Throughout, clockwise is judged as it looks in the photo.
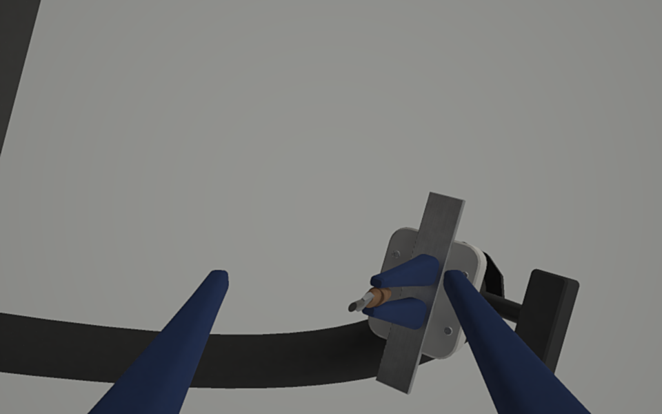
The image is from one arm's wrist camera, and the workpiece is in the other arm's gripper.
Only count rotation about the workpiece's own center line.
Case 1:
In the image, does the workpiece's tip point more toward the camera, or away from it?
Toward
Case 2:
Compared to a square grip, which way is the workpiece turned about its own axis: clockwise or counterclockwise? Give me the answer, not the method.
Clockwise
